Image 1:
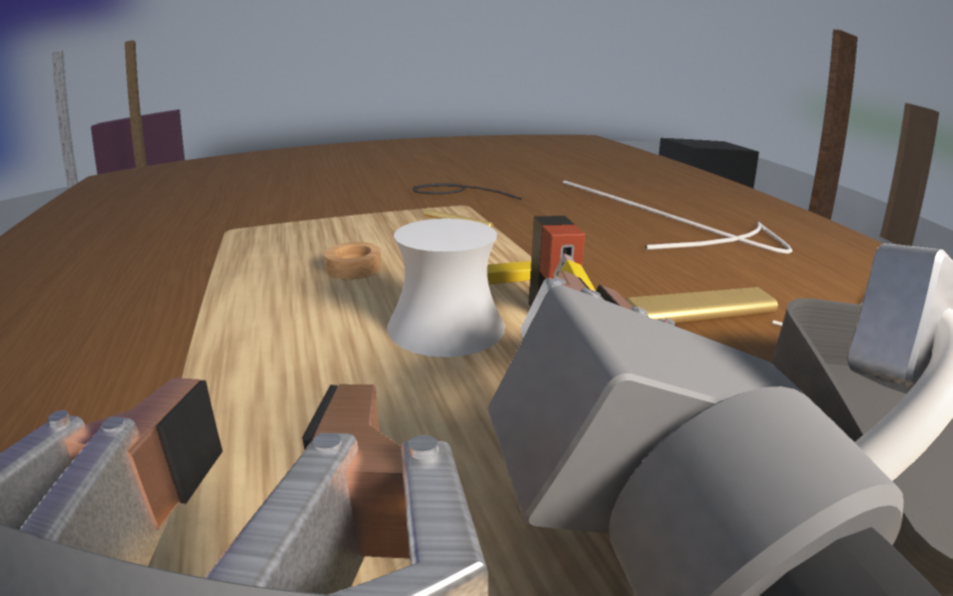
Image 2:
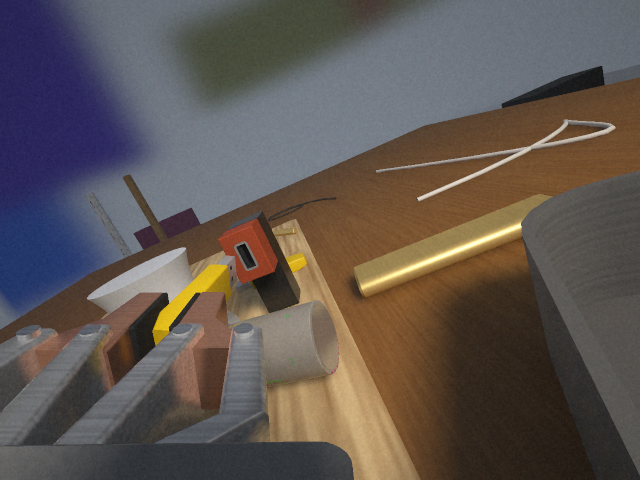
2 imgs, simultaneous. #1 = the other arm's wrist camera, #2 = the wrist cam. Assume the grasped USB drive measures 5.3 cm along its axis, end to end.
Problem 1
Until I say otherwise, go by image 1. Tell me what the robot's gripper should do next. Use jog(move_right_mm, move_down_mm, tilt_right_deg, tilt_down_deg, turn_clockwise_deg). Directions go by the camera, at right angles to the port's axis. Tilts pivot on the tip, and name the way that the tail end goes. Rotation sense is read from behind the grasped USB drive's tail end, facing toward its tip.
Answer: jog(5.4, 0.0, 8, 0, -22)
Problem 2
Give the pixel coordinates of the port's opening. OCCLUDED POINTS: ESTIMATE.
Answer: (566, 258)
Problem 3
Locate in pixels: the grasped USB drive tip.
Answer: (562, 265)
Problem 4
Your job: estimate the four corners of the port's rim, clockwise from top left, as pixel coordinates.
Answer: (563, 247), (572, 246), (570, 269), (561, 269)
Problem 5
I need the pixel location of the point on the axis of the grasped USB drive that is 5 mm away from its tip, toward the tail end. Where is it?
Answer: (564, 269)
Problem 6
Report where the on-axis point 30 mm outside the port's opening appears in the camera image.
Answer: (588, 282)
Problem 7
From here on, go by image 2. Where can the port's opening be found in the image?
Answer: (246, 256)
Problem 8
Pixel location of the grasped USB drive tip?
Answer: (231, 267)
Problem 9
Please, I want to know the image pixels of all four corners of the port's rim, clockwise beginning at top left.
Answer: (235, 246), (244, 243), (256, 265), (247, 269)
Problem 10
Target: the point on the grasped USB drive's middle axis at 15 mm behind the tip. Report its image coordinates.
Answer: (217, 283)
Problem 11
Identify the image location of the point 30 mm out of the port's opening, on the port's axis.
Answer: (229, 283)
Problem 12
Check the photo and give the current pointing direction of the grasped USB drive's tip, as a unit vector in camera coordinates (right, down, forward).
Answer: [0.12, -0.35, 0.93]
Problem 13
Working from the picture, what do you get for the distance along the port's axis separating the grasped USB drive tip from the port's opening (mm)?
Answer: 8.9 mm
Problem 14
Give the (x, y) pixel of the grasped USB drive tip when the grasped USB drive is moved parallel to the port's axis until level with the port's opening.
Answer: (236, 260)
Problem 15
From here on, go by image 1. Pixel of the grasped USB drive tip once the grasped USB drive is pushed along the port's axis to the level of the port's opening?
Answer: (556, 259)
